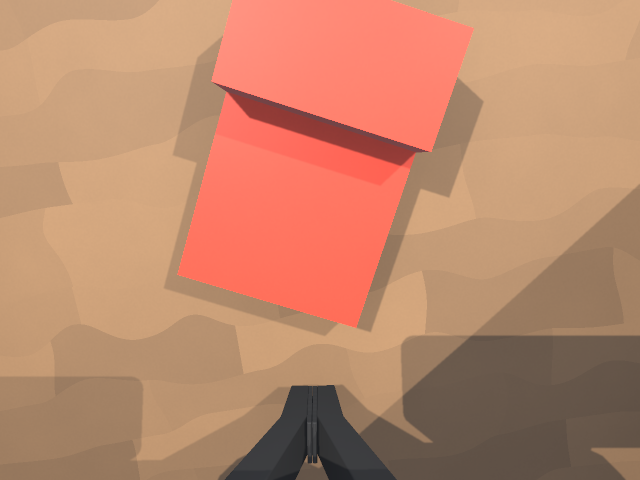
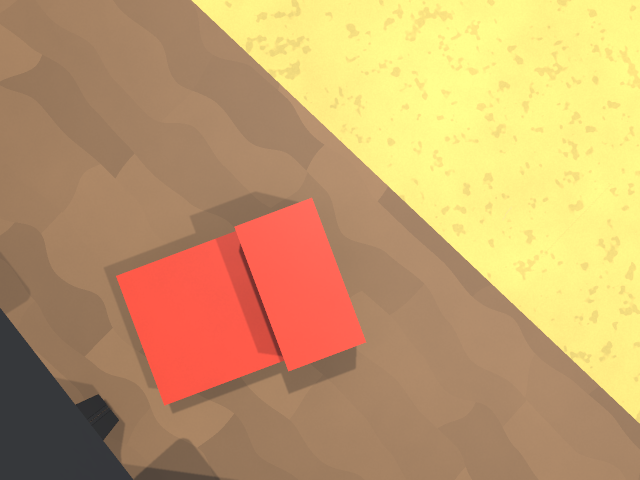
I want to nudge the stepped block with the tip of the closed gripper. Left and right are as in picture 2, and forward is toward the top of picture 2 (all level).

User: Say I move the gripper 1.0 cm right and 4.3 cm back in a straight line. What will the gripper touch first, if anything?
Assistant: Nothing
